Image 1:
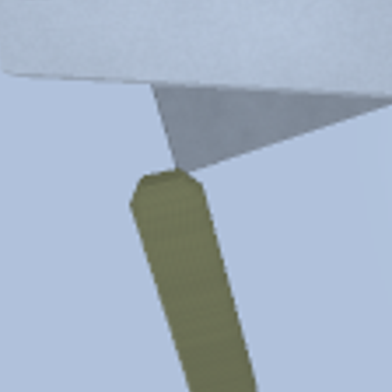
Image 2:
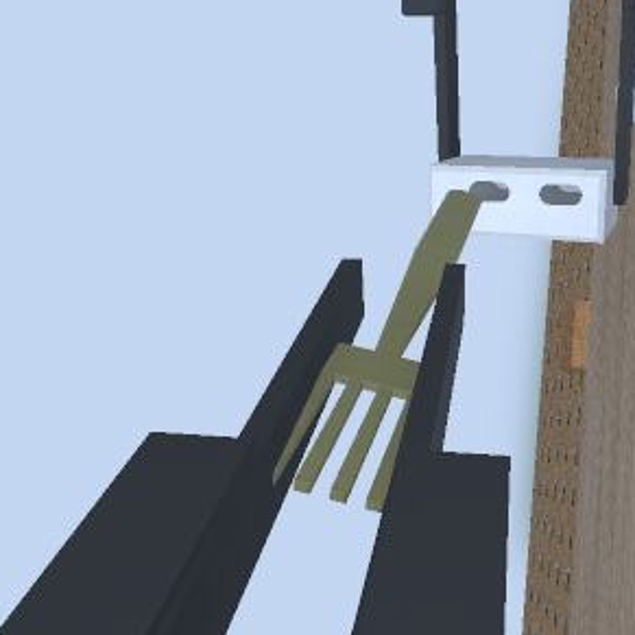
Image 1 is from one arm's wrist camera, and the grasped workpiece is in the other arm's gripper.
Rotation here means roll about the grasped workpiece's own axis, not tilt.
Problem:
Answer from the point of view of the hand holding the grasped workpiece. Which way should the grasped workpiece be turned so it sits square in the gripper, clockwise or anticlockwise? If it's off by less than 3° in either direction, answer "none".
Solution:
anticlockwise
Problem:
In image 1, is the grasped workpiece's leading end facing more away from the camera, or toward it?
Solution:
toward
